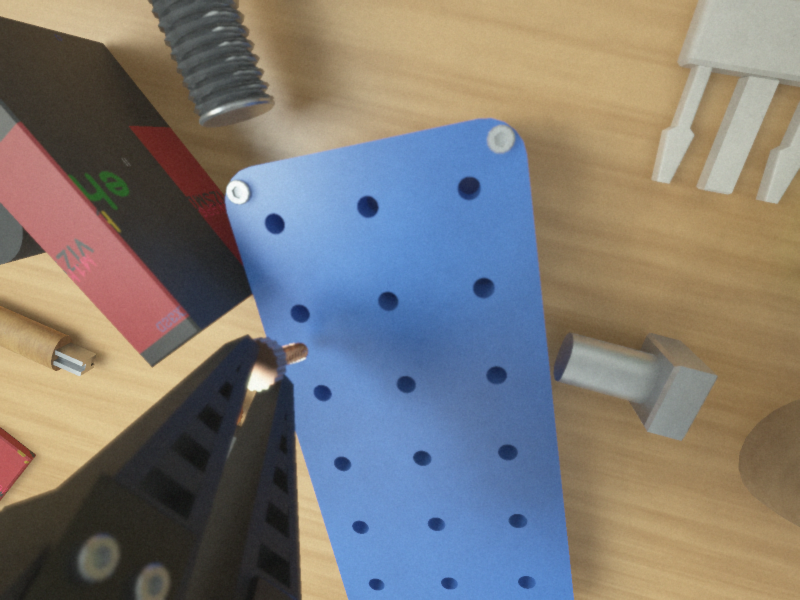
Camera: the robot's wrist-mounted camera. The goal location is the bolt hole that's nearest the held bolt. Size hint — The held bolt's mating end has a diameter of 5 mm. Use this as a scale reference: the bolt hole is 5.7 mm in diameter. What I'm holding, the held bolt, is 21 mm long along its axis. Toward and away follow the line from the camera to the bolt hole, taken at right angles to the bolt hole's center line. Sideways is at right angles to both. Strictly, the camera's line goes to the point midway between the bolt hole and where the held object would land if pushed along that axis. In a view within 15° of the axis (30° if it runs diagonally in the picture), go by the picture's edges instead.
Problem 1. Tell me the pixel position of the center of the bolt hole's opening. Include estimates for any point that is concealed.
(300, 313)
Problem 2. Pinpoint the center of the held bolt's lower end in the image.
(300, 351)
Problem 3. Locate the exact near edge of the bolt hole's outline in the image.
(305, 306)
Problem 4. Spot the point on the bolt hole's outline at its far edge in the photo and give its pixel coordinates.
(294, 320)
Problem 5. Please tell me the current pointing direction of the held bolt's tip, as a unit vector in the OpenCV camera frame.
[0.26, -0.02, 0.96]
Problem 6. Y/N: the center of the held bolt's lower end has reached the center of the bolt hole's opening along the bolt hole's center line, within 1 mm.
No
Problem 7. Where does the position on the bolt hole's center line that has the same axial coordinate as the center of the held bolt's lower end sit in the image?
(291, 322)
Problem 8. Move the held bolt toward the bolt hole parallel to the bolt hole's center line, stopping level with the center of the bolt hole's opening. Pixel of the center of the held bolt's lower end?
(308, 341)
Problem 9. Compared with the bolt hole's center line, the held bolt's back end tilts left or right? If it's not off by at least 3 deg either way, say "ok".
Left
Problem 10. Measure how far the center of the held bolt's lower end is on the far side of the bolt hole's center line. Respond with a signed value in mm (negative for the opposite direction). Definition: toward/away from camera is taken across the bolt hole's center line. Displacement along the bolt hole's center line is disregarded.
+5.1
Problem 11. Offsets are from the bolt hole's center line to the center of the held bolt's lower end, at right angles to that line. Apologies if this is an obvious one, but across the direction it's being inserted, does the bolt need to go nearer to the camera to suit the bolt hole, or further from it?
nearer
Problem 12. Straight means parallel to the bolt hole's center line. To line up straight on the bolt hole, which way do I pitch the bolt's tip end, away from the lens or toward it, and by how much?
Toward the lens, 8°
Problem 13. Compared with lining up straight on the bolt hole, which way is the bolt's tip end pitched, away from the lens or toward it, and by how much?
Away from the lens, 8°
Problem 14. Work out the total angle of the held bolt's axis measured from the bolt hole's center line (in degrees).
19 deg
